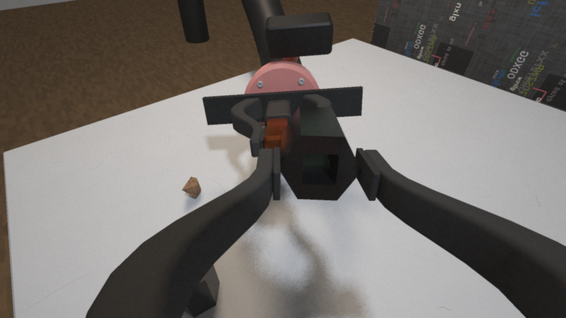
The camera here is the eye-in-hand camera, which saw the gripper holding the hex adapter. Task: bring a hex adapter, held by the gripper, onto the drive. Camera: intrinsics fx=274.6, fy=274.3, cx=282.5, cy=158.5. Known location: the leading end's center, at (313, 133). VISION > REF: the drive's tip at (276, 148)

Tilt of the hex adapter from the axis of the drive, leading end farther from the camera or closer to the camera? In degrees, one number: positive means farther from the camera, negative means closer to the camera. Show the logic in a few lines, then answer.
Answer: If it were straight, the hex adapter would be seen about 21° from end-on
It's seen about 21° from end-on
Its rear end leans 21 - 21 = 0°
Final answer: 0
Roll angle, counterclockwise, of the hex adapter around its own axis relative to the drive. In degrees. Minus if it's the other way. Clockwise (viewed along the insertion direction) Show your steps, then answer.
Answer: Across its leading end, its midline runs from (284, 132) to (342, 133)
Matched to the drive, that would run from (284, 134) to (342, 131)
So it's rolled about 5° clockwise
Final answer: -5
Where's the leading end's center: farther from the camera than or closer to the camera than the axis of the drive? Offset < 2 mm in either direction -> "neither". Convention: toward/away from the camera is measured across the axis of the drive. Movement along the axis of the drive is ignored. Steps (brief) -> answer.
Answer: Leading end at (313, 133), drive at (276, 148)
Gap along the axis ≈ 2.7 mm
Pushed straight on, it lands at (313, 131)
Its miss has a component of 13.7 px closer to the camera
Scale that way ≈ 1.79 px/mm
Offset = 13.7 / 1.79 = 7.7 mm
Final answer: Closer
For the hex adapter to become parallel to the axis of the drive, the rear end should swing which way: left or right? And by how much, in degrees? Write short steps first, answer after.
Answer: Leading end at (313, 133)
30 mm back along its center line: (317, 158)
If it were straight, that would be at (320, 158)
The difference has a component of 2.4 px left
At about 2.48 px/mm, that's 2.4 / 2.48 = 1.0 mm
Its rear end leans asin(1.0 / 30) = 2° that way, so its leading end points right
Final answer: 2 degrees right
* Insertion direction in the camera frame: [0.01, -0.43, 0.90]
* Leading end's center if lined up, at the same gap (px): (276, 150)
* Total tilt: 2 degrees
